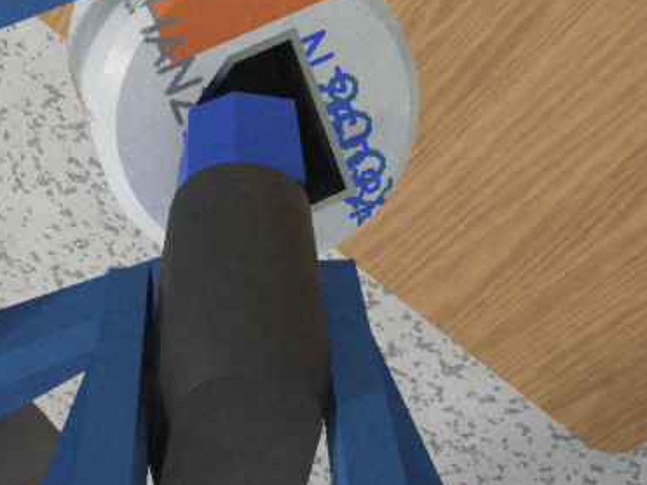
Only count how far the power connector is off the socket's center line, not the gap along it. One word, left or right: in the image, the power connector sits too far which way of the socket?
left
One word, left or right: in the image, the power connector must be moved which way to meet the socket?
right
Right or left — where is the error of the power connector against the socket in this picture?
Left
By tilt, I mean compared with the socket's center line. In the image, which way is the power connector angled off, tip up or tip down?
Tip up
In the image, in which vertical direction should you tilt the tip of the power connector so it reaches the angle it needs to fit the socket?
Down
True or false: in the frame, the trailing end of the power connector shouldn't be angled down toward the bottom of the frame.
True
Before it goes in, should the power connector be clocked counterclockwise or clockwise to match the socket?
counterclockwise
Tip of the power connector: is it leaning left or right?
Right.
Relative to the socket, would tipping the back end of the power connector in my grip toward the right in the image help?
Yes
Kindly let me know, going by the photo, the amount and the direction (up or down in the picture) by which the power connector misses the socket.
Down, 2.2 mm
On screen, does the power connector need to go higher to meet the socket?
Yes
